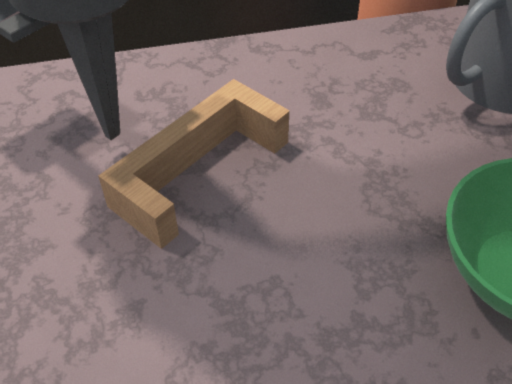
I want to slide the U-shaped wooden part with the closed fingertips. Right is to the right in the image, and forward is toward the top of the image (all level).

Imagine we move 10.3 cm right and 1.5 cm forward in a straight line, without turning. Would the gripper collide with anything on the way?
Yes
